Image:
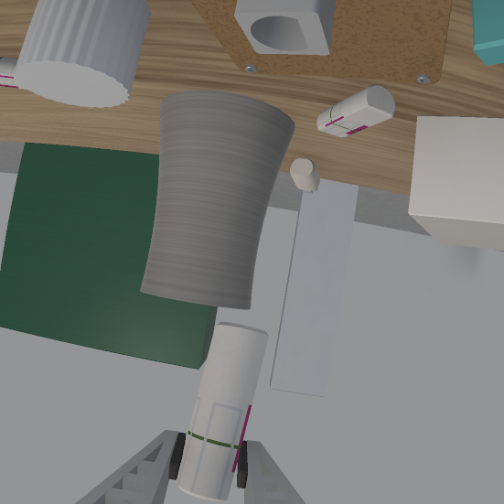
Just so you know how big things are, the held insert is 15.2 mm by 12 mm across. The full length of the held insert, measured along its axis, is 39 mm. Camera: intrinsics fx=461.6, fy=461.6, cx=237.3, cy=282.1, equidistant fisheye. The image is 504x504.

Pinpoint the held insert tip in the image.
(248, 329)

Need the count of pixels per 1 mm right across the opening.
4.4

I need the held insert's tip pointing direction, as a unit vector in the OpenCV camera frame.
[0.24, -0.95, 0.22]

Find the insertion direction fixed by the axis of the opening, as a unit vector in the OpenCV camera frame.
[0.16, -0.99, 0.00]

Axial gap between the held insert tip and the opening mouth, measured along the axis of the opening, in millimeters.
67.8 mm

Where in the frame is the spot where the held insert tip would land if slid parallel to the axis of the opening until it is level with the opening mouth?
(291, 59)

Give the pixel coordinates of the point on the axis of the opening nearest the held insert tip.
(234, 333)

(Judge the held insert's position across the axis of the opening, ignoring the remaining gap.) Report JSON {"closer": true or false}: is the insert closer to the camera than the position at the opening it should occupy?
{"closer": false}

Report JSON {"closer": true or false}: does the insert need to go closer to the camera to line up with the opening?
{"closer": true}

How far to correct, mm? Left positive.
2.8 mm

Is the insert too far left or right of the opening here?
right

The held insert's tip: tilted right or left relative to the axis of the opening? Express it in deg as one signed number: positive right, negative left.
4.5

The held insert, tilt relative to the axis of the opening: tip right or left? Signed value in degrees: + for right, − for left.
4.5

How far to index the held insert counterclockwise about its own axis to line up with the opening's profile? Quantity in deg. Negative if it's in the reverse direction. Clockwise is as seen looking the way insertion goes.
19.5

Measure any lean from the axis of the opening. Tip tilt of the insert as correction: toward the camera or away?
As correction, the tip should be tilted 12.7° toward the camera.

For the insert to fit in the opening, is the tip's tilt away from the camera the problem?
Yes

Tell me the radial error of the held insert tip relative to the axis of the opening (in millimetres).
12.3
